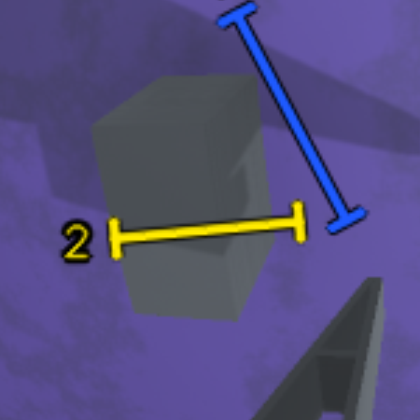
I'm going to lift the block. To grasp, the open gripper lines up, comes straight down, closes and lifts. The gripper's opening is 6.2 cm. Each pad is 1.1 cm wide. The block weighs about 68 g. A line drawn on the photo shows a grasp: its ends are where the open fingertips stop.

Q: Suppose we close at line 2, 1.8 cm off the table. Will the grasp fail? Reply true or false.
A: false
